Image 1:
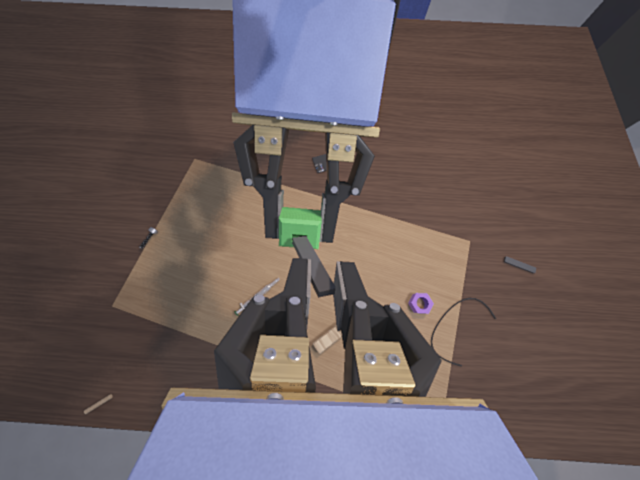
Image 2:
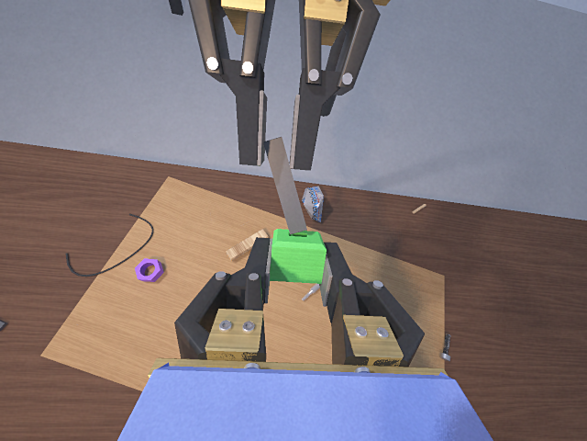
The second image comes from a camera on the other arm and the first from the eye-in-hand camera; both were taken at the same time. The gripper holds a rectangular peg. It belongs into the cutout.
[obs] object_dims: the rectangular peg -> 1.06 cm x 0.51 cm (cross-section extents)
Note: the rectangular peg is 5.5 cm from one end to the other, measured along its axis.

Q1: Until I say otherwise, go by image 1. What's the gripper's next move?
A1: Swing the rectangular peg's back end 21° to the left and 5° toward the viewer, pivoting on its leading end. Then slide it straight in.

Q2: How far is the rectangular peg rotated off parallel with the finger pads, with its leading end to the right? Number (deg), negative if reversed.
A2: -20

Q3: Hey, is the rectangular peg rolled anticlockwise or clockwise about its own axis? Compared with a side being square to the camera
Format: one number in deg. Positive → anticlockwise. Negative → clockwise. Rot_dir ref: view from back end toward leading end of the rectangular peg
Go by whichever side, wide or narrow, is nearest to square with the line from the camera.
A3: -26
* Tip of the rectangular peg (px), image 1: (299, 239)
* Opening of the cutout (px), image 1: (299, 238)
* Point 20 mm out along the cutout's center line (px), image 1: (297, 252)
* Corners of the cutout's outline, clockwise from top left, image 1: (292, 234), (307, 235), (306, 242), (291, 240)
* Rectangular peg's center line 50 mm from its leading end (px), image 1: (324, 287)
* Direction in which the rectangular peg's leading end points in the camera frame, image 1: [-0.35, -0.56, 0.75]
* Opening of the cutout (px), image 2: (298, 234)
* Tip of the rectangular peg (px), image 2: (298, 231)
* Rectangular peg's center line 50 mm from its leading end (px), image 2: (274, 147)
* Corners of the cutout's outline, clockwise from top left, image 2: (289, 232), (306, 233), (307, 236), (289, 235)
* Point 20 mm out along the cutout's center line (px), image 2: (301, 202)
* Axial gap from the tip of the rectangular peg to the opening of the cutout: 2.1 mm
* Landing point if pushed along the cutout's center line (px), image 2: (298, 234)
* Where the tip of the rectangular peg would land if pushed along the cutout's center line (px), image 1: (299, 238)

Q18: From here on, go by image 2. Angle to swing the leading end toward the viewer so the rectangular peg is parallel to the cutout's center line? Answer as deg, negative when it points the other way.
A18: -4
